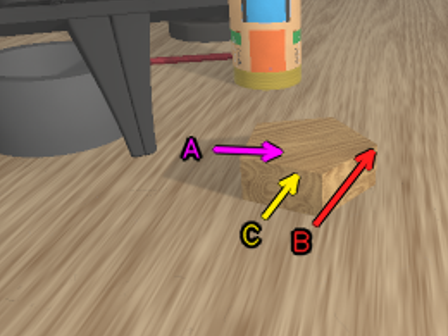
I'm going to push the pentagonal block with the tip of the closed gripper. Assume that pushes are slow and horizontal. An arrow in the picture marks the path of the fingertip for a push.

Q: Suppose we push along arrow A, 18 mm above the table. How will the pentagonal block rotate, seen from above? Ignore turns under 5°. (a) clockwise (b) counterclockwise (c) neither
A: c
